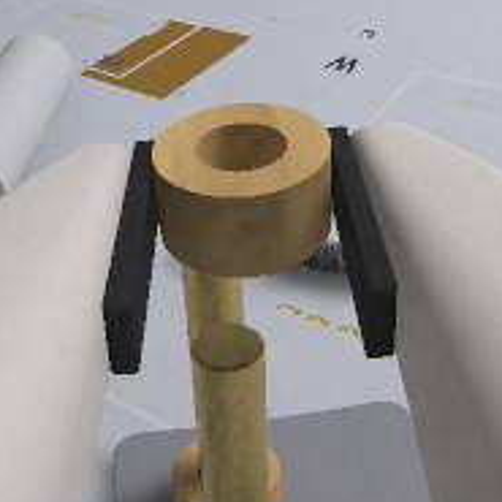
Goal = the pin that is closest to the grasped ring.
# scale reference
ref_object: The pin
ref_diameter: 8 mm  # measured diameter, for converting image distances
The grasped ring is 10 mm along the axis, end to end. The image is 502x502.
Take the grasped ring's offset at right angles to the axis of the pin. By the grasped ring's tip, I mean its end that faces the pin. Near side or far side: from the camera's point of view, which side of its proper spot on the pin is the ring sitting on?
Far side

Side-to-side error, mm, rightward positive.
3 mm
